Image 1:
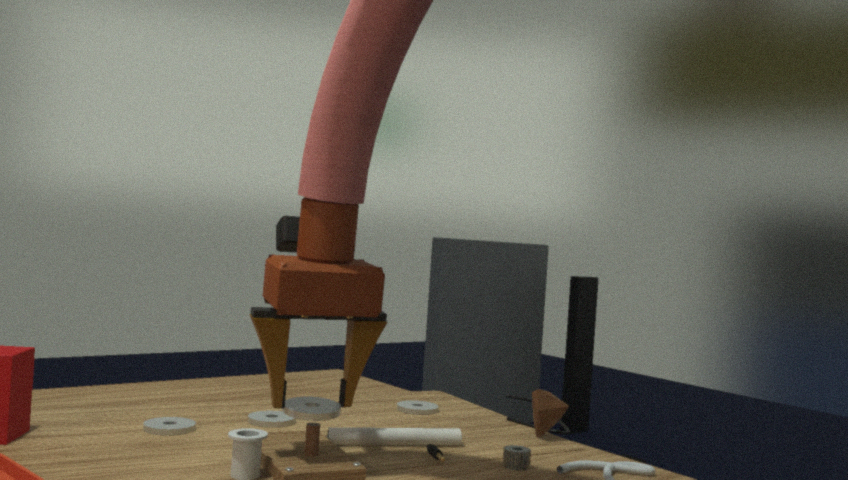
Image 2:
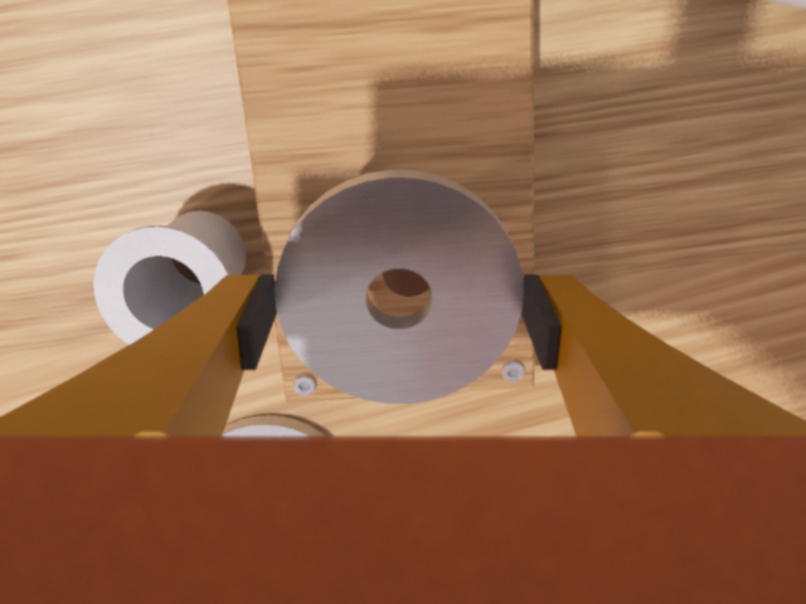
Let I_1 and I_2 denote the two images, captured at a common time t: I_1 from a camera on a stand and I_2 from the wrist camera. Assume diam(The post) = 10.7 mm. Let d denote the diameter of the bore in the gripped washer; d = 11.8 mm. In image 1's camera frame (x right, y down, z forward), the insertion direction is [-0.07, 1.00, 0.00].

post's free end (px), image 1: (313, 424)
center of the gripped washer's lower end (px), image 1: (311, 411)
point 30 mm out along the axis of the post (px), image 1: (316, 384)
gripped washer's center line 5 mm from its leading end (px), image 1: (312, 405)
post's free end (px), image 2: (409, 271)
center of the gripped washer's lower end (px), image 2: (399, 287)
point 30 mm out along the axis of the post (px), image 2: (411, 330)
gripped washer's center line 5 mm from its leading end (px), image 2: (399, 298)
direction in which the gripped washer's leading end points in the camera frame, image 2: [0.00, -0.42, 0.91]
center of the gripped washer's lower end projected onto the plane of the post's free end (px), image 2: (399, 271)
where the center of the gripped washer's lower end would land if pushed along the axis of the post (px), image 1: (310, 424)
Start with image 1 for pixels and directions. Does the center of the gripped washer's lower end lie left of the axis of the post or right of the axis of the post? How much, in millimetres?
left, 1.9 mm
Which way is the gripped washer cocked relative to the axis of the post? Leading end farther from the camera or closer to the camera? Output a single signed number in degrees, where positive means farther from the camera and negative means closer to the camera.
4
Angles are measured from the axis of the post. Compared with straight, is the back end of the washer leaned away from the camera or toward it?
Toward the camera
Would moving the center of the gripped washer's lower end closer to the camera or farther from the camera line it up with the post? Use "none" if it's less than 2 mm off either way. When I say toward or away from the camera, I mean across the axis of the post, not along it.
none
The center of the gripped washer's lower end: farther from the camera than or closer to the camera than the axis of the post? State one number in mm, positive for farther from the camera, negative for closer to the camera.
-0.5
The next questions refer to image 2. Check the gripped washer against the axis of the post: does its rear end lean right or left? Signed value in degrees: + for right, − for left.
0
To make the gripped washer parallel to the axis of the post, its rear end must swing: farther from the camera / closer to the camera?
closer
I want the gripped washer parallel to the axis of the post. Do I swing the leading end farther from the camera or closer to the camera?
farther
